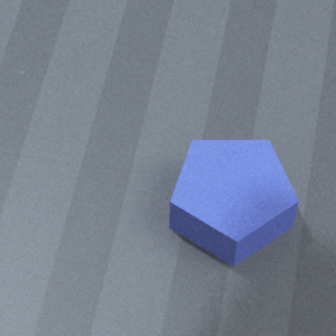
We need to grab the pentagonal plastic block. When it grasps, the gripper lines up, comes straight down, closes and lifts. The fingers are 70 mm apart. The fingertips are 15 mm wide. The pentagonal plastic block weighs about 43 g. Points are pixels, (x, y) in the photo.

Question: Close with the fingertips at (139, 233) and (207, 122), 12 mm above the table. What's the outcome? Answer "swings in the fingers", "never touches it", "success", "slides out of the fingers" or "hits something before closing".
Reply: slides out of the fingers
